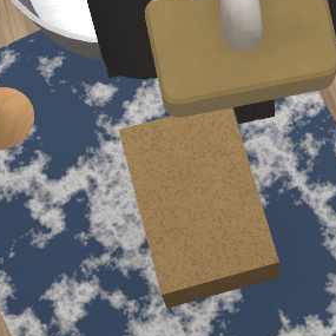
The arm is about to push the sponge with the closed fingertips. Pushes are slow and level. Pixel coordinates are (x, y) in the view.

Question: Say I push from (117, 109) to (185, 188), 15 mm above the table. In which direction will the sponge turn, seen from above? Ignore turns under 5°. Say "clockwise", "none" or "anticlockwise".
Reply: none
